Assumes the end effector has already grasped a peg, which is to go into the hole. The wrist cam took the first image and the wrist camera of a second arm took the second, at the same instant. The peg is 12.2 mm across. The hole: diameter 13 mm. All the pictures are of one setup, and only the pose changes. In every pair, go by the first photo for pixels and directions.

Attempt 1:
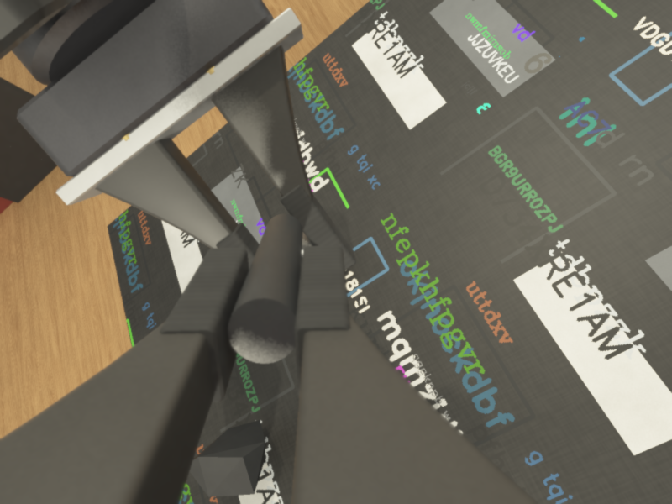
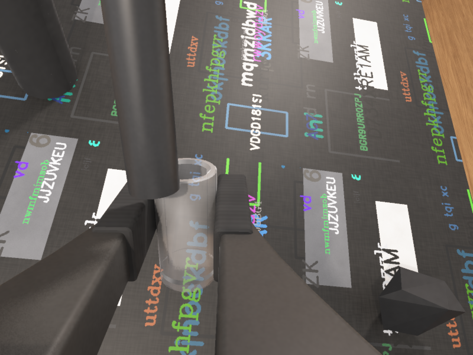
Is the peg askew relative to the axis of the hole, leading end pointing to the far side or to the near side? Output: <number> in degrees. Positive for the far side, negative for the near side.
1
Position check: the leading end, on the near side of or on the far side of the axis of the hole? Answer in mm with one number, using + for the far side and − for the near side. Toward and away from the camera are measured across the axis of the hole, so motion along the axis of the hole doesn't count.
-13.5
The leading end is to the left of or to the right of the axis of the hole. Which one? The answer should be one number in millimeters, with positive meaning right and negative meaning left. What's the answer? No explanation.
-7.9
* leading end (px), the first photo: (284, 232)
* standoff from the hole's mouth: 0.8 mm

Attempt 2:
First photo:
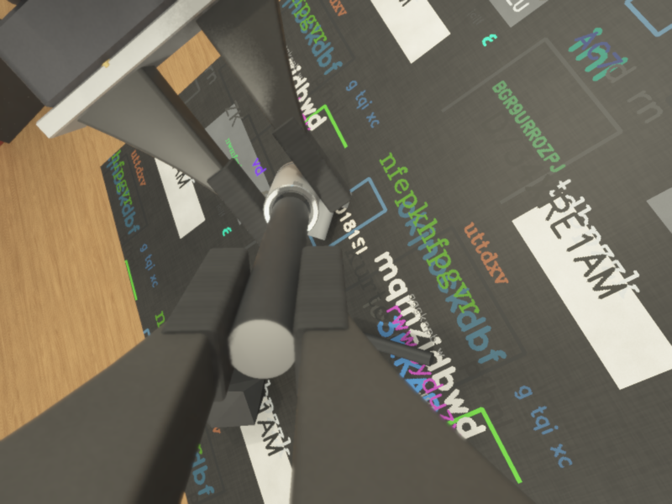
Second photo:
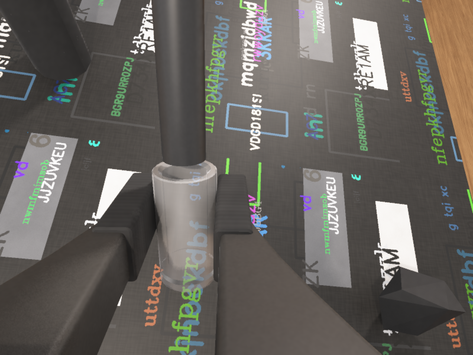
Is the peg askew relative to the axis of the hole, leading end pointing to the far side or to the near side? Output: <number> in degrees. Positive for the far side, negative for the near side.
0
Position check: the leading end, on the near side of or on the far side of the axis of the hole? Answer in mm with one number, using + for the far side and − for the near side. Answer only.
0.0
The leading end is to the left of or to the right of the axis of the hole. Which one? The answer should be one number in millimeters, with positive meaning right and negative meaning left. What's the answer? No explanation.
0.0
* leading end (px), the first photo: (290, 214)
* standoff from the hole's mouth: 3.2 mm

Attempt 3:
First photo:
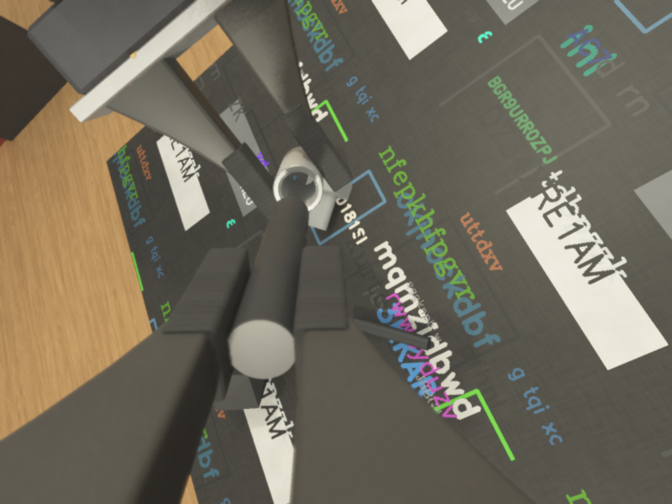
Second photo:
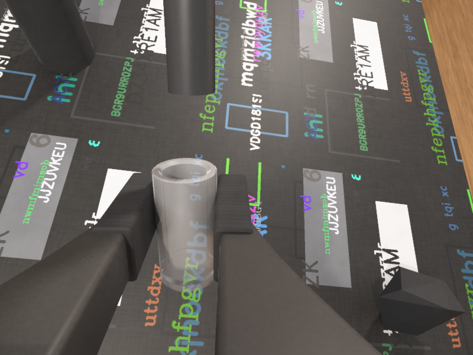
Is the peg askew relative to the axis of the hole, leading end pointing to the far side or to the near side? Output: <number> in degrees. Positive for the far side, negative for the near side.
0
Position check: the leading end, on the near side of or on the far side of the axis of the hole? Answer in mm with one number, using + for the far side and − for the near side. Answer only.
2.6
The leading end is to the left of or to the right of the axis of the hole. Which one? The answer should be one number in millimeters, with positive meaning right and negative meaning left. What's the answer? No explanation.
-0.9
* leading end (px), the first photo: (290, 214)
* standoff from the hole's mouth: 21.5 mm

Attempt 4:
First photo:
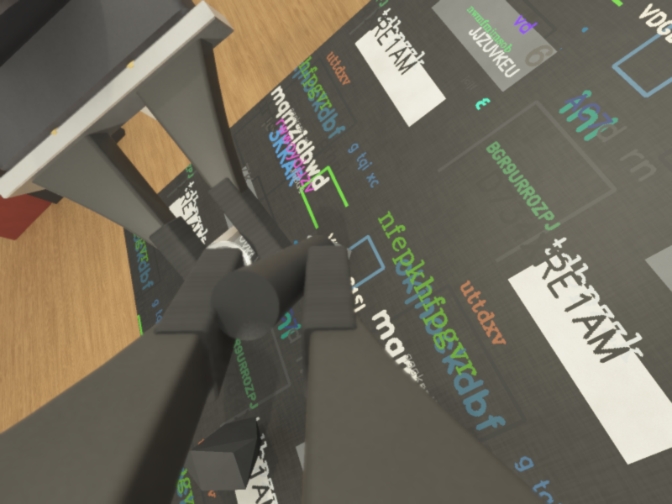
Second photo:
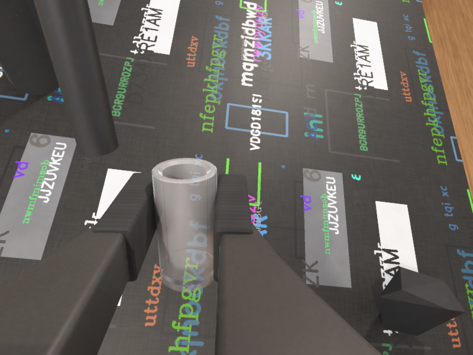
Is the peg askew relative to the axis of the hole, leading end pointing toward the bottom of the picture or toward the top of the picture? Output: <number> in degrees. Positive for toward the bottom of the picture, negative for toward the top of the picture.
9
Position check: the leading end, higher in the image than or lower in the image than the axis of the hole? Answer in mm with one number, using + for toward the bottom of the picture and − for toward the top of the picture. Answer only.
-5.8
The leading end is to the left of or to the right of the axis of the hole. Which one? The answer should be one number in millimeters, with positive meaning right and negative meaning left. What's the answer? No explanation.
32.0
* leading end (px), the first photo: (318, 253)
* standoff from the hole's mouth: 1.2 mm

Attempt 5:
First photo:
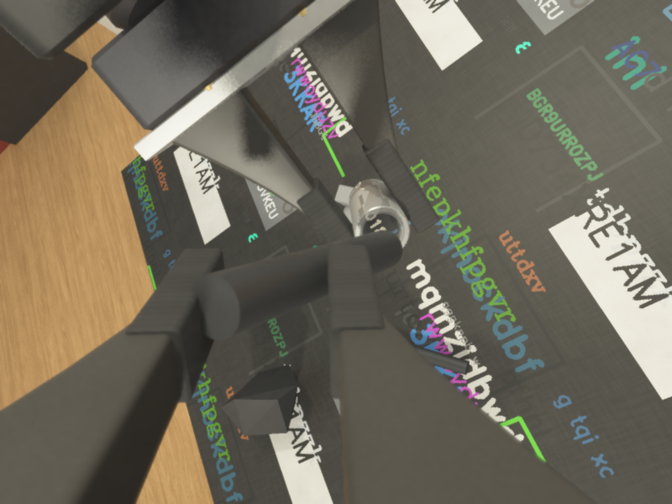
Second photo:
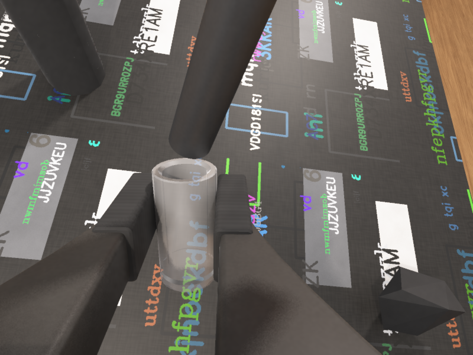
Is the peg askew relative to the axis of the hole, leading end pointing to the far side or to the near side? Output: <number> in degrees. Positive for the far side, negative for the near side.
23
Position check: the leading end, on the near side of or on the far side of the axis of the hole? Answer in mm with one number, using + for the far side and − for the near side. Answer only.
2.5
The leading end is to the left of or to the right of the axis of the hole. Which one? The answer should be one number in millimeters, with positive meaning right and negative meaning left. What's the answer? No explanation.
-0.9
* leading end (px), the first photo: (384, 249)
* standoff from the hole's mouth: 7.3 mm

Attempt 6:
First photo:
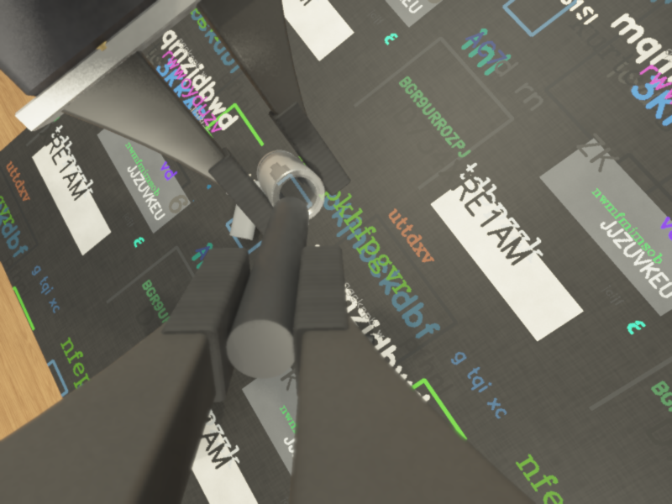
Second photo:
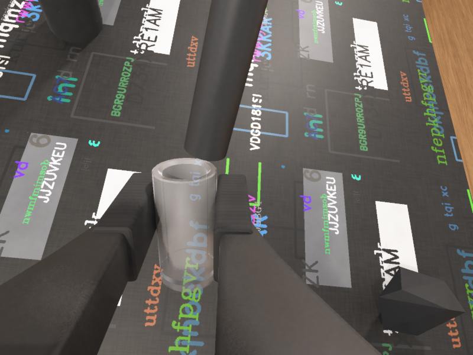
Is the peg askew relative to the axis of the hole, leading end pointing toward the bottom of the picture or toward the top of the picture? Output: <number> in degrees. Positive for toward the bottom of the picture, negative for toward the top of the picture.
0
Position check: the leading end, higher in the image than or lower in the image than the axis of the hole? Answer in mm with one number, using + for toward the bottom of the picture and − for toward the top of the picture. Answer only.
4.4
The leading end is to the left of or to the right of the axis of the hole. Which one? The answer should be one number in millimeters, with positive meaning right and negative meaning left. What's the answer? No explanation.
-4.1
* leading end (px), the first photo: (290, 214)
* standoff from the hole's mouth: 5.4 mm
